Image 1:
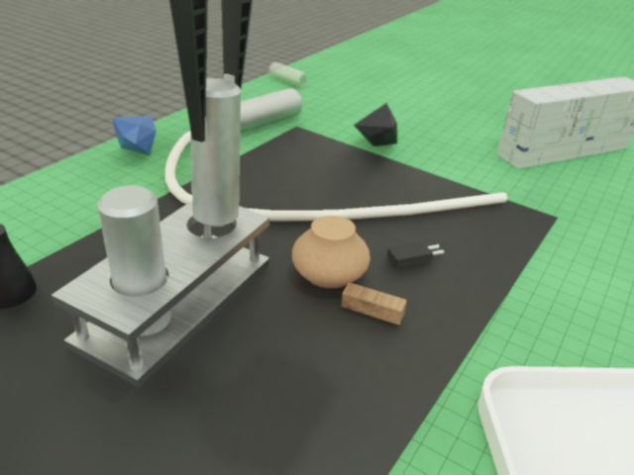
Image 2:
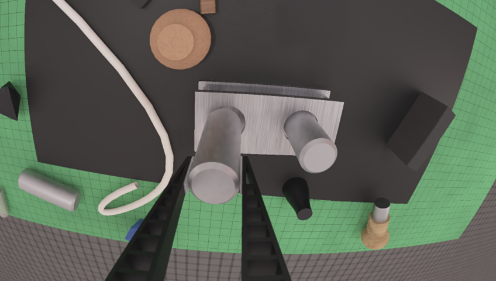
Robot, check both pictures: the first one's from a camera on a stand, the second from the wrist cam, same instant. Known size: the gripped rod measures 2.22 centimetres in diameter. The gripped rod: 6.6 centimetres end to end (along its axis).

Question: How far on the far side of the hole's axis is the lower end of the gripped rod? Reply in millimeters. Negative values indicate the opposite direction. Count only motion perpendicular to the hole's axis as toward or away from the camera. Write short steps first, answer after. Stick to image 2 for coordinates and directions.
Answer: Image 2: leading end at (223, 123), hole at (226, 123)
Image 1: leading end at (215, 216), hole at (211, 223)
Let g be the gap along the axis, d the offset away from image 2's camera, and s the offset to the right in image 2
s ≈ -2.0 mm
In image 2 it looks 0.1 mm out along the axis: 0.4 g + 0.92 d + 0.01 s = 0.1
In image 1 it looks 3.1 mm out along the axis: 0.83 g + 0.32 d - 0.45 s = 3.1
Solving: g = 3.1 mm, d = -1.2 mm
So: -1.2

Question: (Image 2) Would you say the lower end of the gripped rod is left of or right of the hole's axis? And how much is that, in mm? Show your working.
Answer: Leading end at (223, 123), hole at (226, 123)
Gap along the axis ≈ 3.2 mm
Pushed straight in, it lands at (223, 121)
Its miss has a component of 3.1 px left
Scale that way ≈ 1.57 px/mm
Offset = 3.1 / 1.57 = 2.0 mm
So: 2.0 mm left

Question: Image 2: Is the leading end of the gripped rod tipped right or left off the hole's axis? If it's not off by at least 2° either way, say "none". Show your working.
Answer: Leading end at (223, 123)
50 mm back along its center line: (216, 167)
If it were straight, that would be at (224, 167)
The difference has a component of 7.7 px left
At about 2.16 px/mm, that's 7.7 / 2.16 = 3.6 mm
Its rear end leans asin(3.6 / 50) = 4° that way, so its leading end points right
So: right
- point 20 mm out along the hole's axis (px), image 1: (209, 188)
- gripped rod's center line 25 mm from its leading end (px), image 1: (215, 170)
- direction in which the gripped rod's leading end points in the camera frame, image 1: [-0.09, 0.85, 0.51]
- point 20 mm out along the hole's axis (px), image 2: (227, 137)
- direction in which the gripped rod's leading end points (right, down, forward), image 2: [0.00, -0.46, 0.89]
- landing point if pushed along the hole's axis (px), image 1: (216, 222)
